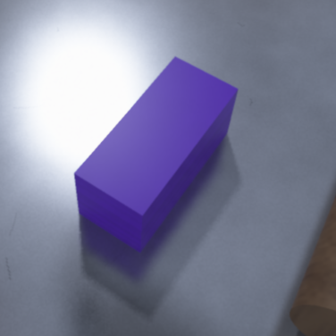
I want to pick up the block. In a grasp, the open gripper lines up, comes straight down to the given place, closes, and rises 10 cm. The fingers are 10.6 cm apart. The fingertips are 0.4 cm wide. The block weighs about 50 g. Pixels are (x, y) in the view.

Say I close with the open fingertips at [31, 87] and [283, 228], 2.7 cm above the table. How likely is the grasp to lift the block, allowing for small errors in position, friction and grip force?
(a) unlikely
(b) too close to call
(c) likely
b
